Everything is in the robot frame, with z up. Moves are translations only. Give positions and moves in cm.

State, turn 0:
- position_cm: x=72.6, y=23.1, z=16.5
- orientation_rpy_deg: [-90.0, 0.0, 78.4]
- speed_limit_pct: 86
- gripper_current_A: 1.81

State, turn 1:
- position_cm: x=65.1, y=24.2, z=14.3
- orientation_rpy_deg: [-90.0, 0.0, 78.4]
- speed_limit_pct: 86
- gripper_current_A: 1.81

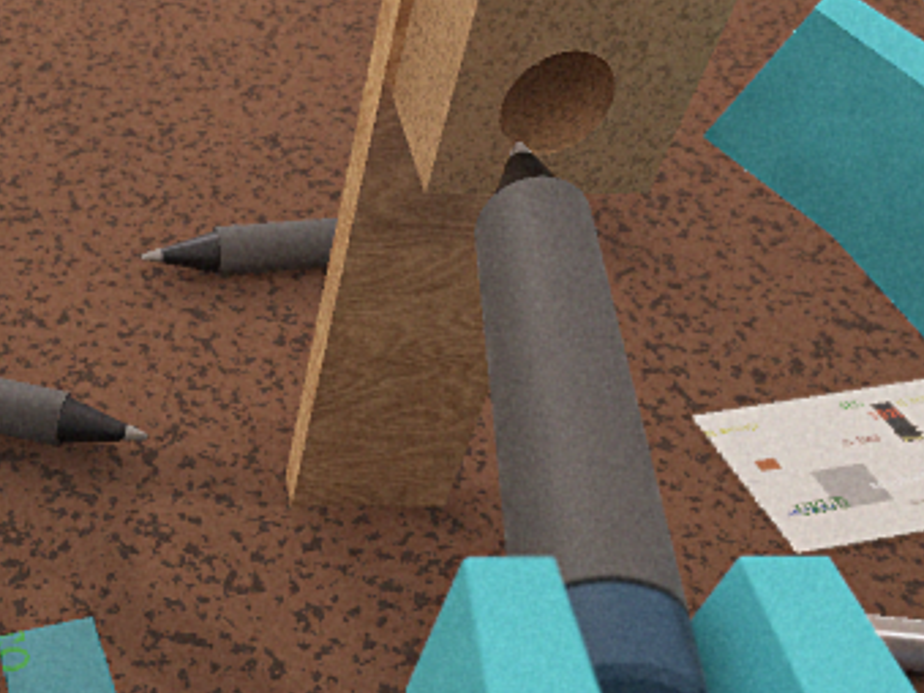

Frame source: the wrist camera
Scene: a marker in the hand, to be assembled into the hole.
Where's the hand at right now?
x=65.1, y=24.2, z=14.3
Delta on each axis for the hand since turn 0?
x=-7.5, y=1.1, z=-2.2
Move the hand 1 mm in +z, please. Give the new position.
x=65.1, y=24.2, z=14.4
